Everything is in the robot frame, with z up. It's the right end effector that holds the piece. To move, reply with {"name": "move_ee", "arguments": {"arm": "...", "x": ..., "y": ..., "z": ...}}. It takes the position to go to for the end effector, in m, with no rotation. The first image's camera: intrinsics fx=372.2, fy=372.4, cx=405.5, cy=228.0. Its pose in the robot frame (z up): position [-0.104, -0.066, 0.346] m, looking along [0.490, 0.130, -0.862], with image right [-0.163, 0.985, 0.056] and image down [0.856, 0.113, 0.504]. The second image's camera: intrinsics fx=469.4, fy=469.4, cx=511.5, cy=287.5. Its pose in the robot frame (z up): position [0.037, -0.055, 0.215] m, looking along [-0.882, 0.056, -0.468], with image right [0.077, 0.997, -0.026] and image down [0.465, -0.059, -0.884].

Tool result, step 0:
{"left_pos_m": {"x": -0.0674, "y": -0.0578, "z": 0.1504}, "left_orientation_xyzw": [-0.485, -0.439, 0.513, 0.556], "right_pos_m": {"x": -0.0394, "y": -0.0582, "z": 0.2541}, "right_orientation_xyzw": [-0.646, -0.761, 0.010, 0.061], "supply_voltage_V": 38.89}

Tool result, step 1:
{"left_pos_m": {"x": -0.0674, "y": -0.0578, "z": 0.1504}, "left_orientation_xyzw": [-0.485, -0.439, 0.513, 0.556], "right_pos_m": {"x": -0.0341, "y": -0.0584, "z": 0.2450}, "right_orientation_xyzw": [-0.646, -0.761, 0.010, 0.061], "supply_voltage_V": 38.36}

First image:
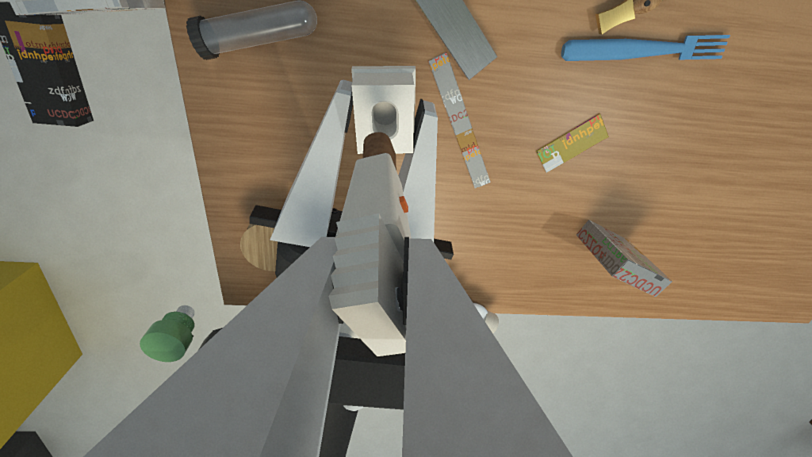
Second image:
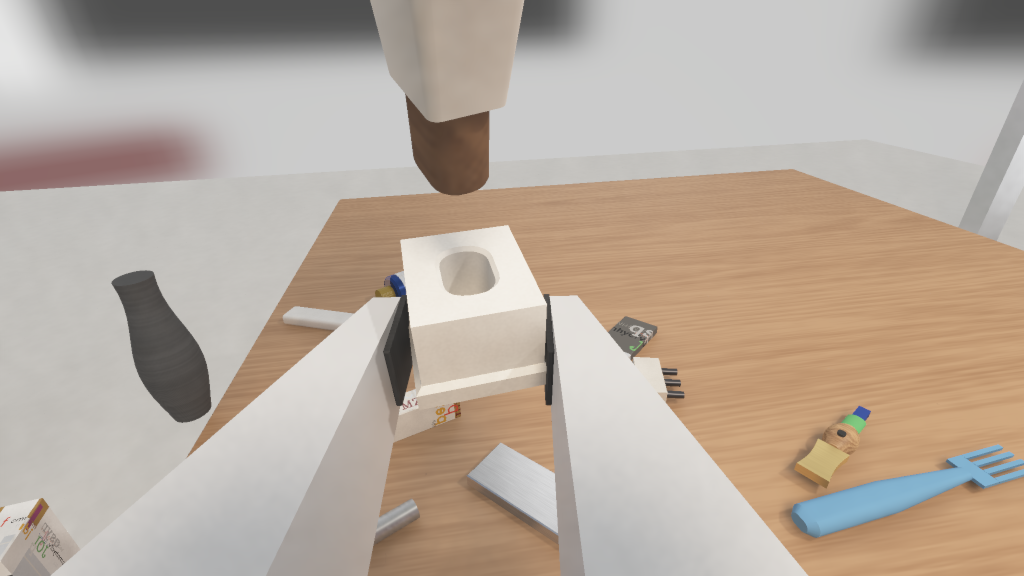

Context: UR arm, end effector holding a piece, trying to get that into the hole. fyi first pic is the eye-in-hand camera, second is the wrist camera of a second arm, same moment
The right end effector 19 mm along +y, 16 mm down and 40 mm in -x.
{"name": "move_ee", "arguments": {"arm": "right", "x": -0.0741, "y": -0.0394, "z": 0.2290}}
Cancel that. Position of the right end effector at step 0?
{"x": -0.0394, "y": -0.0582, "z": 0.2541}
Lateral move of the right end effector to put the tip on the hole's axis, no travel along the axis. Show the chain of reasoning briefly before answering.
Now at {"x": -0.0341, "y": -0.0584, "z": 0.2450}
Move by {"x": -0.0013, "y": 0.0012, "z": 0.0002}
x: -0.0341 - 0.0013 = -0.0354
y: -0.0584 + 0.0012 = -0.0572
z: 0.2450 + 0.0002 = 0.2452
Answer: {"name": "move_ee", "arguments": {"arm": "right", "x": -0.0354, "y": -0.0572, "z": 0.2452}}
